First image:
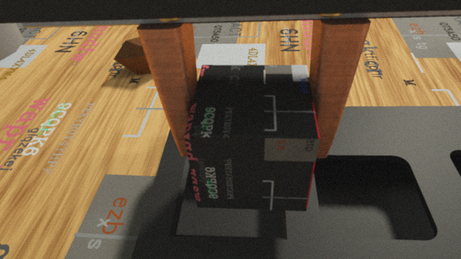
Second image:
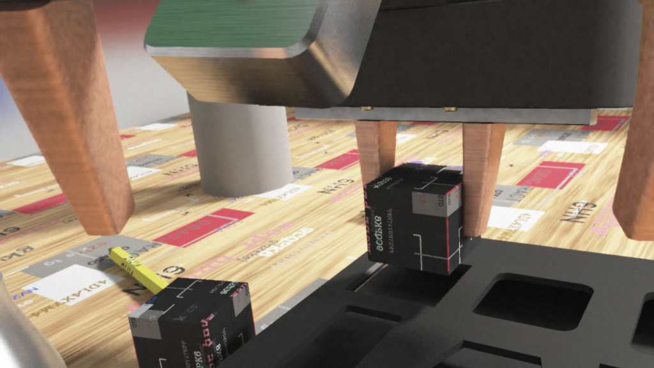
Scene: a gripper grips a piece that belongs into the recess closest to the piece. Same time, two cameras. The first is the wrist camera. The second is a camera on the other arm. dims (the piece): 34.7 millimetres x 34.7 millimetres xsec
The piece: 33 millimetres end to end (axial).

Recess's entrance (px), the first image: (231, 190)
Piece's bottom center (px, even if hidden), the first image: (252, 169)
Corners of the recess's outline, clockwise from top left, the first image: (190, 154), (278, 155), (282, 235), (173, 232)
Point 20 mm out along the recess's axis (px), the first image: (227, 154)
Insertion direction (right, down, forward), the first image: [0.06, 0.74, 0.67]
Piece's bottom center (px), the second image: (425, 251)
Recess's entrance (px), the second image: (409, 277)
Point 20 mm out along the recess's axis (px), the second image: (406, 233)
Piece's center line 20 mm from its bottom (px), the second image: (423, 206)
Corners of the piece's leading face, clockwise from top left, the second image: (369, 261), (406, 232), (479, 243), (448, 275)
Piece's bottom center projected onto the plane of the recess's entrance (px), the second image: (427, 281)
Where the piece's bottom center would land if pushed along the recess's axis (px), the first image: (252, 191)
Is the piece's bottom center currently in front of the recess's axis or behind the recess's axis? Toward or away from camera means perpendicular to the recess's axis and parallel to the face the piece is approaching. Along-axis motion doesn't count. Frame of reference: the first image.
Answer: In front
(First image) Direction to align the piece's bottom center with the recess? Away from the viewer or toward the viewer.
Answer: Away
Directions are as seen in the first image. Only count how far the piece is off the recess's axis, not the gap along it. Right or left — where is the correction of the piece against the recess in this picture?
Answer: Left
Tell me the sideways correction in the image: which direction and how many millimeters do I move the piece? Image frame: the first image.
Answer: Left, 8 mm
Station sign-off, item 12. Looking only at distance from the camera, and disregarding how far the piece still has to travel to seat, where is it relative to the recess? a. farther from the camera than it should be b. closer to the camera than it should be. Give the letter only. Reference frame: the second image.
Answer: b
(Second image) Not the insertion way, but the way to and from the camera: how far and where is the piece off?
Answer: 4 mm too close to the camera
